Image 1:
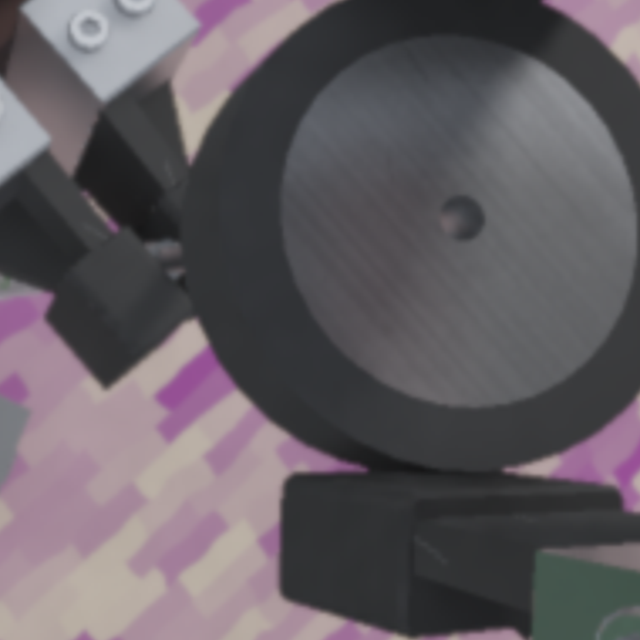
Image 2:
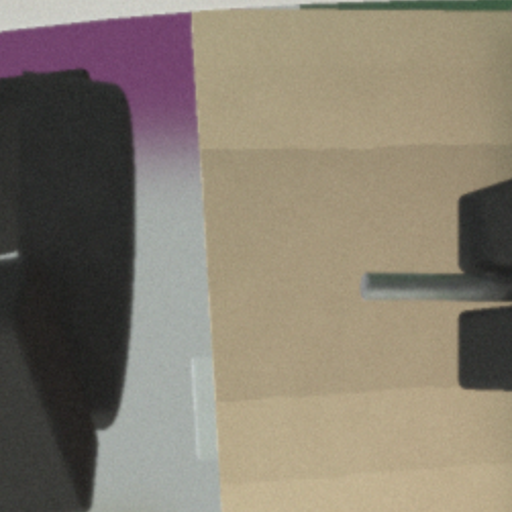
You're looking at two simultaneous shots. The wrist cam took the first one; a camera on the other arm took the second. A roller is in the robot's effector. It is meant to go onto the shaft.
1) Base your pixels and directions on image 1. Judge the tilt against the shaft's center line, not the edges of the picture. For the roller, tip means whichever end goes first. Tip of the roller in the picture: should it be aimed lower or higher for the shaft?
higher
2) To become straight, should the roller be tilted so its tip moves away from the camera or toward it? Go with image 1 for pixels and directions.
It should be tilted so its tip moves toward the camera.
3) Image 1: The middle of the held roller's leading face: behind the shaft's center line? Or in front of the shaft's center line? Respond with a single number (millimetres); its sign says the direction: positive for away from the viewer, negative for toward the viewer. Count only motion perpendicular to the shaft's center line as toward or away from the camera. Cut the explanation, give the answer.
-2.0
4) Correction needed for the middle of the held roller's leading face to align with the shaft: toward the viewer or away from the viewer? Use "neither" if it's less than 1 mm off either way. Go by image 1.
Away
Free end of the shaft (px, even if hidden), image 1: (247, 248)
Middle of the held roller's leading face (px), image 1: (398, 246)
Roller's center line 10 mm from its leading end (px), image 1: (458, 219)
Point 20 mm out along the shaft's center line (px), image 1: (346, 233)
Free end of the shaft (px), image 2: (363, 286)
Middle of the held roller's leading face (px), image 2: (113, 262)
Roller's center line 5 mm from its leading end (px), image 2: (70, 259)
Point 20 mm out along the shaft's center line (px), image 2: (203, 284)
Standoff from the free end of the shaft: 30.9 mm
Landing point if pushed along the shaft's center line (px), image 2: (361, 266)
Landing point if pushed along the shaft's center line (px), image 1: (233, 266)
